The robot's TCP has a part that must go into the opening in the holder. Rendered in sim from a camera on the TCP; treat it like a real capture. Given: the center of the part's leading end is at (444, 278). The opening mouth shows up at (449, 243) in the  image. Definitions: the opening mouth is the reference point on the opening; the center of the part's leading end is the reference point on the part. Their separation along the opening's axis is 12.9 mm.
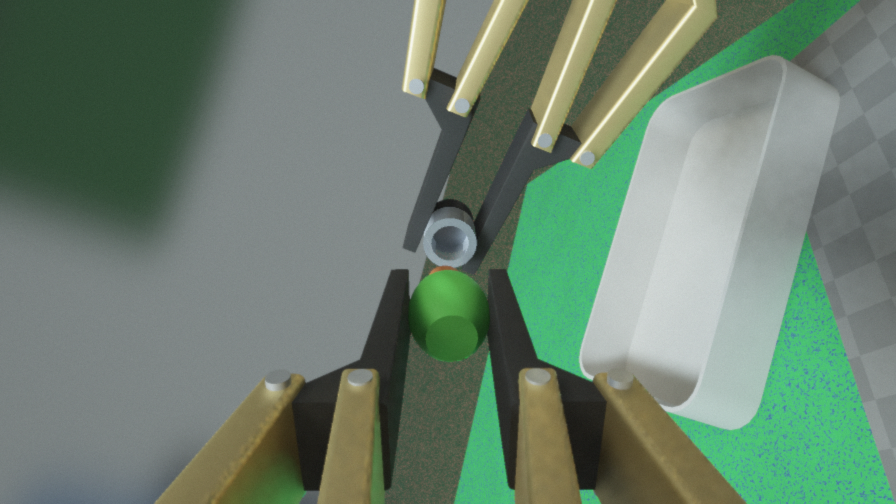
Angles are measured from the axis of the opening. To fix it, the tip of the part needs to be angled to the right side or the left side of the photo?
It needs to be angled to the right side.
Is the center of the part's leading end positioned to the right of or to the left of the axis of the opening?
left
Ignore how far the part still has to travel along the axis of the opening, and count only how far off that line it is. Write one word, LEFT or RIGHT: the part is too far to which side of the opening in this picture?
LEFT
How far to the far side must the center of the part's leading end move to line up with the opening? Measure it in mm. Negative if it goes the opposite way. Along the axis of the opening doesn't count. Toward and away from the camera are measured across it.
-7.1
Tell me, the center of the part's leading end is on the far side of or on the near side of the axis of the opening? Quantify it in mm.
far side, 7.1 mm
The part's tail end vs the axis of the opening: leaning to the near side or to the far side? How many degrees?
near side, 2°
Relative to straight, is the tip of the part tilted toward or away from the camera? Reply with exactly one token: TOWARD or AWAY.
AWAY
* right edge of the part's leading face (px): (456, 277)
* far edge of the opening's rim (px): (449, 260)
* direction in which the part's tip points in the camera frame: [-0.05, -0.34, 0.94]
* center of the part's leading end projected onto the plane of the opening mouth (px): (444, 262)
